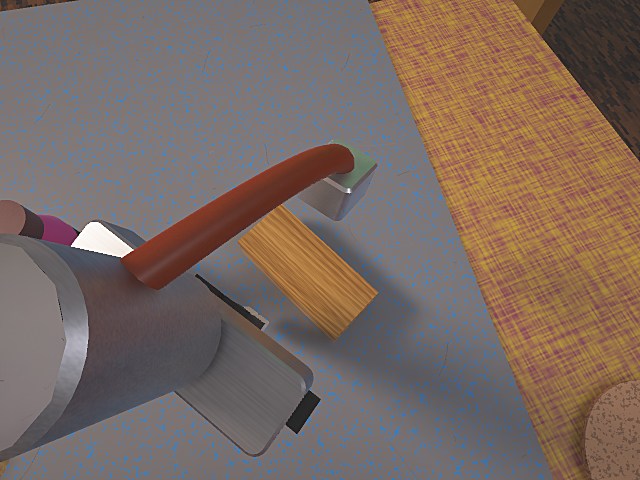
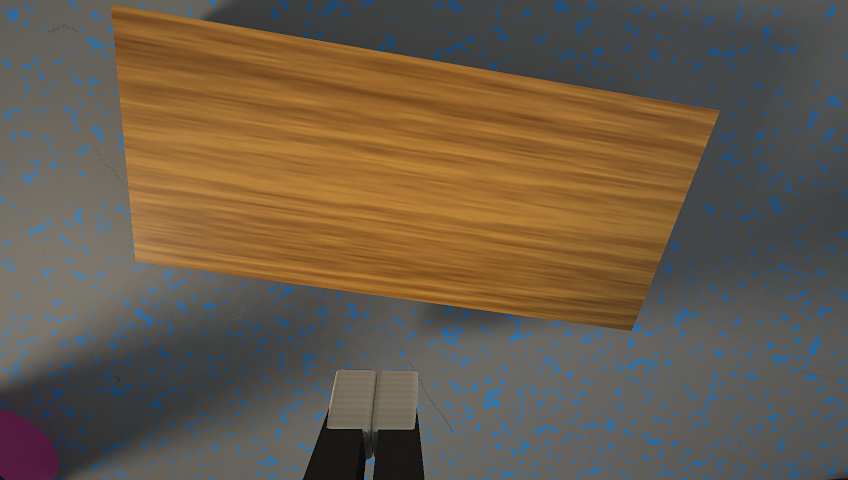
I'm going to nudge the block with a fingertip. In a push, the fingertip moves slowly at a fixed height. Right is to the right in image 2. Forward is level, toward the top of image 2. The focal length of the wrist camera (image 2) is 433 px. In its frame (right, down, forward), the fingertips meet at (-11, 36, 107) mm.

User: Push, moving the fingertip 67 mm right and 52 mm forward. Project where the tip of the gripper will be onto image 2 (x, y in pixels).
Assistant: (699, 175)

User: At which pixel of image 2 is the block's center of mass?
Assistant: (410, 173)

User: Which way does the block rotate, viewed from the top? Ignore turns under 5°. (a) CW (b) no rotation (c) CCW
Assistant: c
